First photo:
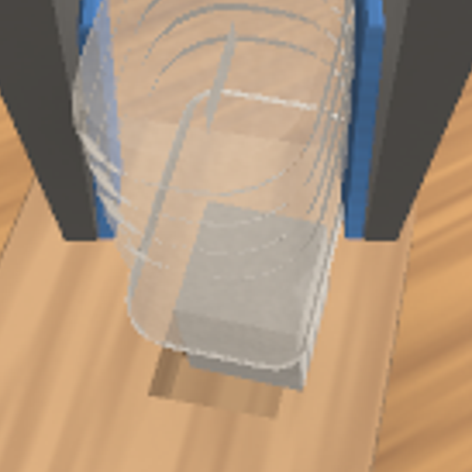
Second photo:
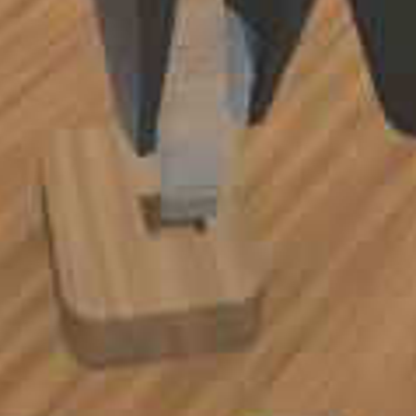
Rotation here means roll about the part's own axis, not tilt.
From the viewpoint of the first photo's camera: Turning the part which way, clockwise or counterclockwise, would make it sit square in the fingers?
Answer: Counterclockwise
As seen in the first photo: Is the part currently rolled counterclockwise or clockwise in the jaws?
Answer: Clockwise
